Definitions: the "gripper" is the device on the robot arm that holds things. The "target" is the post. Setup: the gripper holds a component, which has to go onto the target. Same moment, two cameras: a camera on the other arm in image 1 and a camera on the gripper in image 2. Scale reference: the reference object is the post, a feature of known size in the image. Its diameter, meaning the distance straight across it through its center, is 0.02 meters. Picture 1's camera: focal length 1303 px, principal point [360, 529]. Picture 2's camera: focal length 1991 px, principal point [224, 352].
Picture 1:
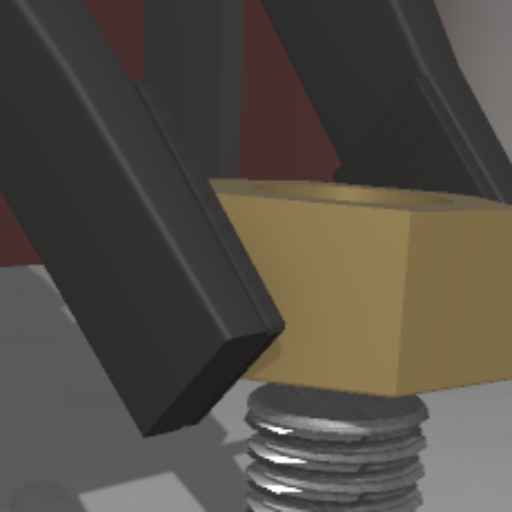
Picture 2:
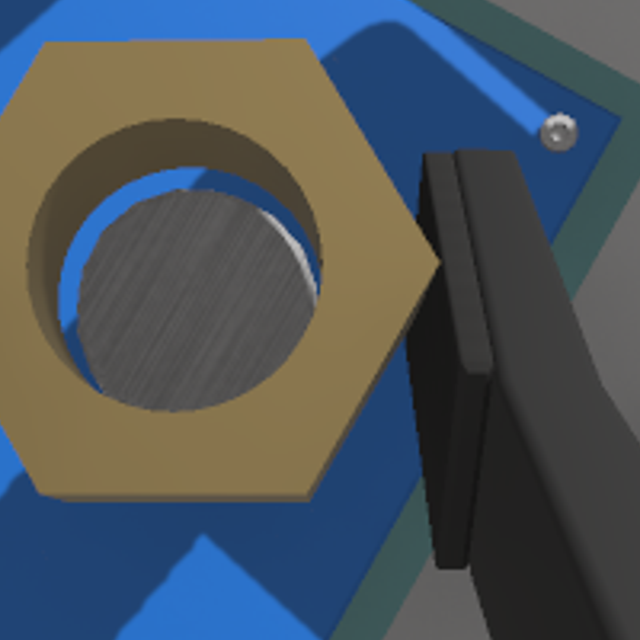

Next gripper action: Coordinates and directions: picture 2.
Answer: Tilt the component's back end 2.4° right, pivoting on its leading end. Then push it straight on.
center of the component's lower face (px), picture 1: [341, 359]
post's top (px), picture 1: [337, 397]
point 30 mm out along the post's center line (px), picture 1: [353, 102]
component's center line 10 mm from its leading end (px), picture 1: [348, 263]
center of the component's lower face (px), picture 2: [190, 297]
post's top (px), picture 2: [195, 305]
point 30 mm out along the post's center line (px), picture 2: [185, 235]
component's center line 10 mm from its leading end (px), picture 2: [181, 278]
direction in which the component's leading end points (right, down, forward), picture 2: [0.05, 0.11, 0.99]
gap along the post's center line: 4.1 mm
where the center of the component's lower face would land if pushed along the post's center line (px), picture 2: [191, 306]
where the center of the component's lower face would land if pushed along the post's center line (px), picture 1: [339, 397]
